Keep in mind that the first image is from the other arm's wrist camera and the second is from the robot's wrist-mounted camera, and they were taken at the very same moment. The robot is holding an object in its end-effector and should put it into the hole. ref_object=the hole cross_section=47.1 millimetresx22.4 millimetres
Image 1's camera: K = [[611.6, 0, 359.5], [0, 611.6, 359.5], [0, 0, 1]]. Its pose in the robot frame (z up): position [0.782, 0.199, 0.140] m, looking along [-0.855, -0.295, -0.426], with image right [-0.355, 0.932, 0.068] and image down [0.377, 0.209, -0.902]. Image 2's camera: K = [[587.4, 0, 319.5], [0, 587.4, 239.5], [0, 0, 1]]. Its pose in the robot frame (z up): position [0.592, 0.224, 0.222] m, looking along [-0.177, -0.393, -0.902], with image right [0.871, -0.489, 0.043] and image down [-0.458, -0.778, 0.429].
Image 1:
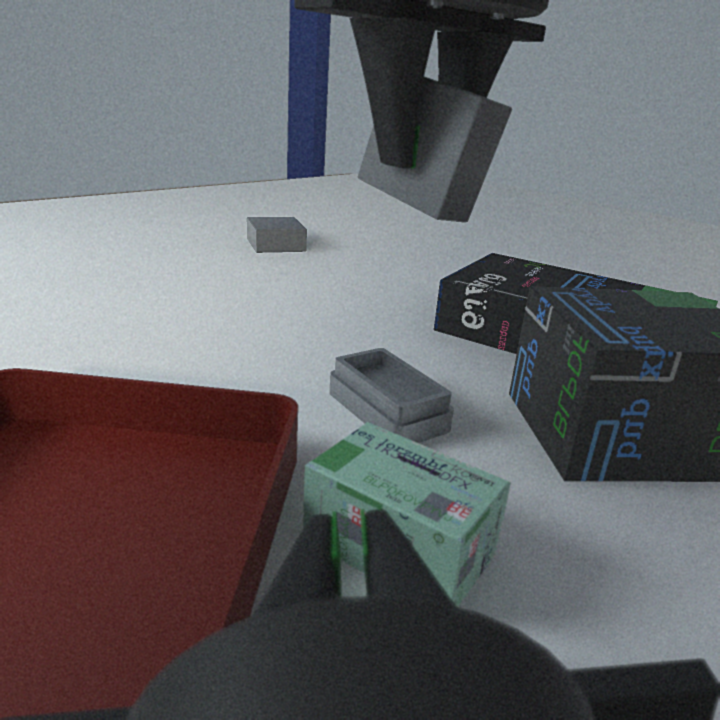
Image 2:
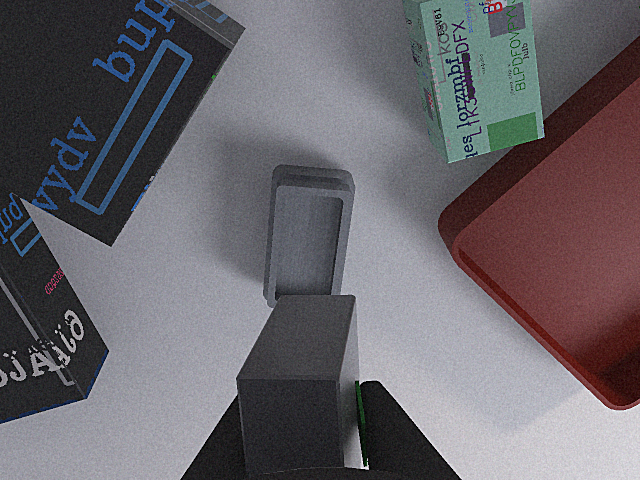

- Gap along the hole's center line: 77.9 mm
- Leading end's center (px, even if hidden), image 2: (322, 372)
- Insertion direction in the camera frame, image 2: [-0.04, -0.43, 0.90]
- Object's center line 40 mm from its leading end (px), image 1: (448, 93)
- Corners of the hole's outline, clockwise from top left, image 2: (284, 192), (344, 198), (329, 305), (274, 302)
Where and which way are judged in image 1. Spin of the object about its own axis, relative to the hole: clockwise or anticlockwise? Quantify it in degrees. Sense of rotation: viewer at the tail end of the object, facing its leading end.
Anticlockwise, 10°
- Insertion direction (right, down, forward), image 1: [-0.07, 0.90, 0.43]
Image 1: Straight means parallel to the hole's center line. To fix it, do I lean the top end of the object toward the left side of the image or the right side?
Left side
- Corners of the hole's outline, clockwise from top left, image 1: (342, 358), (381, 350), (444, 391), (402, 403)
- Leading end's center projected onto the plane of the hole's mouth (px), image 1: (392, 378)
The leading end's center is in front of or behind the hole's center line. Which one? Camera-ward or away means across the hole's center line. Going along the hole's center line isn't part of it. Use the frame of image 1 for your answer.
In front
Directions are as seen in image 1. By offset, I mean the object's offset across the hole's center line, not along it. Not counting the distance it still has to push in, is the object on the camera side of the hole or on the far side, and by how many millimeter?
On the camera side, 3.7 mm.
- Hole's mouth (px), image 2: (307, 252)
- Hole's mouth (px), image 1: (391, 374)
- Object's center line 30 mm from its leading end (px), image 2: (304, 440)
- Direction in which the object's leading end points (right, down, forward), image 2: [0.13, -0.27, 0.95]
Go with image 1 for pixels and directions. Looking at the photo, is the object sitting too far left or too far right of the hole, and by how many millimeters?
Too far right, 0.8 mm
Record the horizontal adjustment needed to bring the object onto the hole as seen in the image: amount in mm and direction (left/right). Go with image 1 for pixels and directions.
0.8 mm left
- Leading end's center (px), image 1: (410, 200)
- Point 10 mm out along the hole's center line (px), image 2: (308, 264)
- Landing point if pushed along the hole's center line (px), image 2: (312, 244)
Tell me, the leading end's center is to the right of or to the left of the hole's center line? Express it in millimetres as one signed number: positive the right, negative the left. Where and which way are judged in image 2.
2.2
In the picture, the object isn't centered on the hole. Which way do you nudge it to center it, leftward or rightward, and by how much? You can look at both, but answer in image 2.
Leftward, 2.2 mm
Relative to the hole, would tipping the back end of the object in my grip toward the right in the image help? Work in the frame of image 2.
Yes
